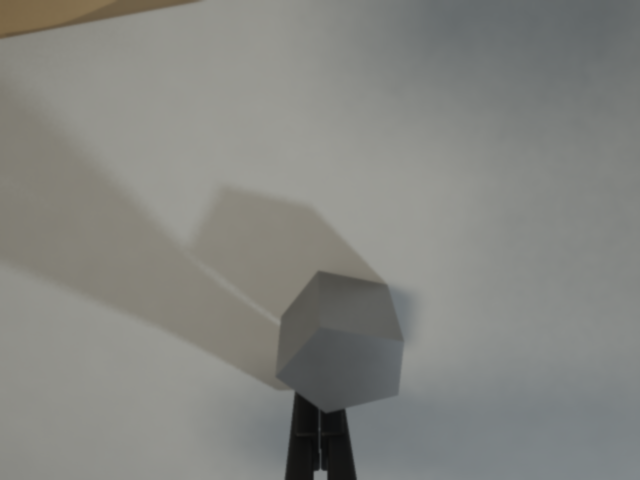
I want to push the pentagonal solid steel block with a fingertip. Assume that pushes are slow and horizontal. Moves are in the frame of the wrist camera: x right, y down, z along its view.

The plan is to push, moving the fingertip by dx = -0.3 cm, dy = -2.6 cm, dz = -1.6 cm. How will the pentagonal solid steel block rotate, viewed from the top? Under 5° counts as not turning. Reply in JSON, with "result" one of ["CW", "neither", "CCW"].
{"result": "CW"}
